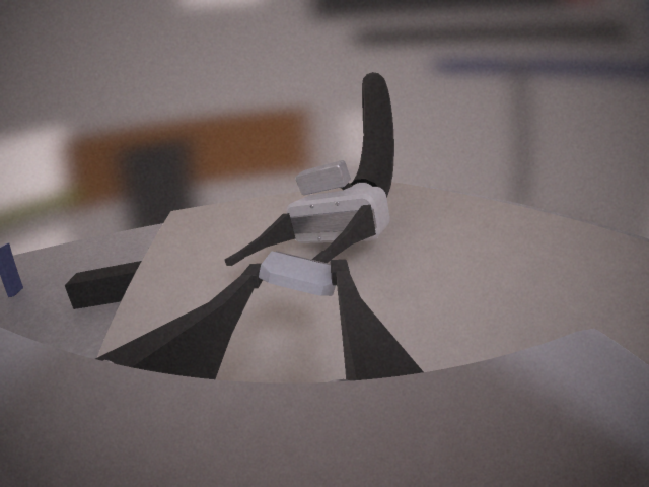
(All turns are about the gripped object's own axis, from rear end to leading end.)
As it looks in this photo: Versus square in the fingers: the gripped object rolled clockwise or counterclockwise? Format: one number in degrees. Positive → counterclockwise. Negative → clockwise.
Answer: -17.3

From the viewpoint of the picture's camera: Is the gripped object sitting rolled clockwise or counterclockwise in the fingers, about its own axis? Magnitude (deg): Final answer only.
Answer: 17.3° clockwise

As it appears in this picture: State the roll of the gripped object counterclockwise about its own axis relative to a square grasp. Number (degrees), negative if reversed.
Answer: -17.3

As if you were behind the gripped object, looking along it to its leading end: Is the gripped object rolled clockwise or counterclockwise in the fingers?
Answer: Clockwise

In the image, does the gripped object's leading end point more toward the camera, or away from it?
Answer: Away
